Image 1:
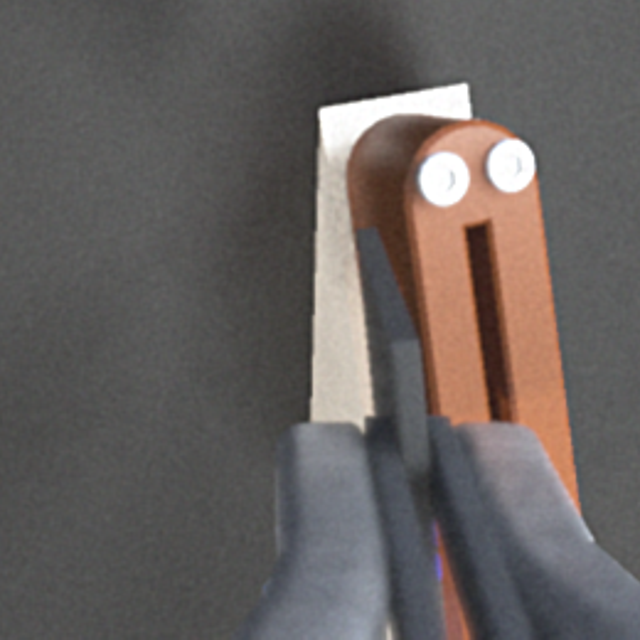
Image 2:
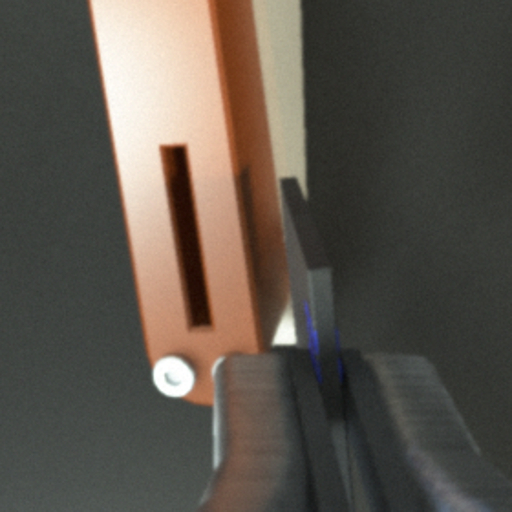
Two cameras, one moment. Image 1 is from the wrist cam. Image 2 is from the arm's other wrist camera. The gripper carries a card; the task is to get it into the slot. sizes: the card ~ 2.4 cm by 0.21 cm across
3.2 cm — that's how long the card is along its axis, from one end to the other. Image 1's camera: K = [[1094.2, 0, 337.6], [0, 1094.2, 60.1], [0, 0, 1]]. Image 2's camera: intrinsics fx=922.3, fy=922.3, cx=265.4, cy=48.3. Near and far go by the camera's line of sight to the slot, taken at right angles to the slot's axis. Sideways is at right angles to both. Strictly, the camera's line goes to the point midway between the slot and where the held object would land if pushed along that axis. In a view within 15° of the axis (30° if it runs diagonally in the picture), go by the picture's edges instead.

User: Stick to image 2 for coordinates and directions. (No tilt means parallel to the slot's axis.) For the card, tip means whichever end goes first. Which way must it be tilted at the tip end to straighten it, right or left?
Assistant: right

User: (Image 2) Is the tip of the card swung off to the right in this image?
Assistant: No.

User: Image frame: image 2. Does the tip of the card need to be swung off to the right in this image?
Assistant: Yes.

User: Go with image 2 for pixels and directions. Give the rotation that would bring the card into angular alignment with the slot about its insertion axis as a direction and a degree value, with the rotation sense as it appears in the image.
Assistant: anticlockwise 1.5 deg

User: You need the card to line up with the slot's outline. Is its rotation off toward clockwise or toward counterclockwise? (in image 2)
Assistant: It's off toward clockwise.

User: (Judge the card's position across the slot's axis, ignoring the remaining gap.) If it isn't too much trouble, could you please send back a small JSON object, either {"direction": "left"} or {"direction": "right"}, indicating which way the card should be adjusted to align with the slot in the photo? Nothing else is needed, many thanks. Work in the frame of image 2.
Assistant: {"direction": "left"}

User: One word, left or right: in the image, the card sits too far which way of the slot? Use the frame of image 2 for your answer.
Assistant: right

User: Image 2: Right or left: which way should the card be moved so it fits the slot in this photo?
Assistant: left

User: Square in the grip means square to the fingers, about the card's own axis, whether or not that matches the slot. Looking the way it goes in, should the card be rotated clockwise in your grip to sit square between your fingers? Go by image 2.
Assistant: Yes

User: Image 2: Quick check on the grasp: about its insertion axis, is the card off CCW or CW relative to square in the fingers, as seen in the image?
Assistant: CCW

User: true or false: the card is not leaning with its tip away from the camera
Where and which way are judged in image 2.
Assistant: false

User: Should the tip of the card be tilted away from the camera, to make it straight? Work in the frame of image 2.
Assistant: No

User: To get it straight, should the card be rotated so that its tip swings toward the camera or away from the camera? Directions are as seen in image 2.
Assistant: Toward the camera
